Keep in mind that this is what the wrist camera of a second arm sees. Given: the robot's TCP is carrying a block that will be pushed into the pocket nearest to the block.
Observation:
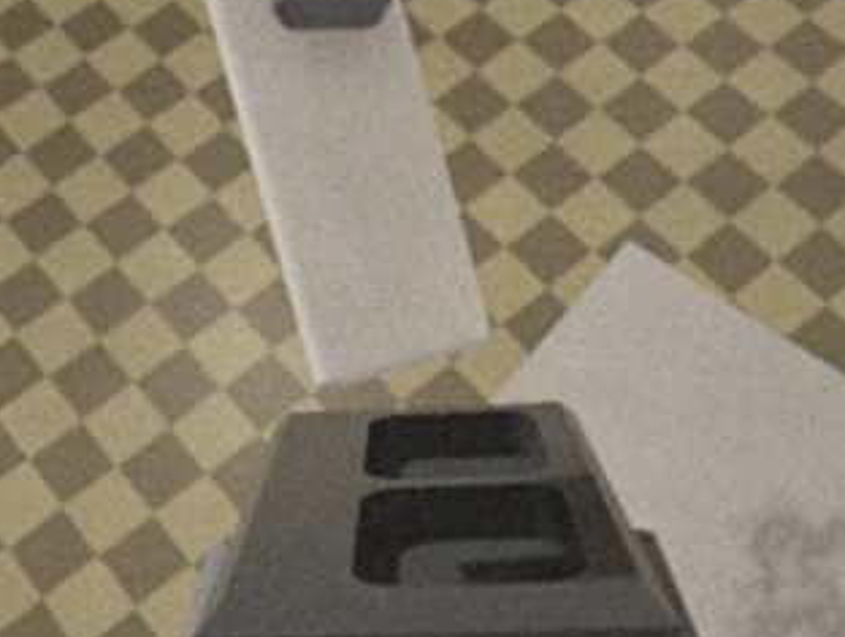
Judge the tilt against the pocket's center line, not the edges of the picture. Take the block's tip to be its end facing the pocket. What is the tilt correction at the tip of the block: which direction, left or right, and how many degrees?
Left, 13°
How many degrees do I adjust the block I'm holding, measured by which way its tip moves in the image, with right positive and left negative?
-13°
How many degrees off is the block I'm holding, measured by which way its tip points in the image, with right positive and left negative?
13°
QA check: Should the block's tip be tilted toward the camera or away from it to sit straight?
The tip should be tilted 10° away from the camera.
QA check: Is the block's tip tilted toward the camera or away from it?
The tip is tilted 10° toward the camera.
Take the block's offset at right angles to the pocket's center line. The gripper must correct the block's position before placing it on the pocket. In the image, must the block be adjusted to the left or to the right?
To the right
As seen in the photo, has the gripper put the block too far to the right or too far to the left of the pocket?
It has put it too far to the left.
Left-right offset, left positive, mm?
5.2 mm
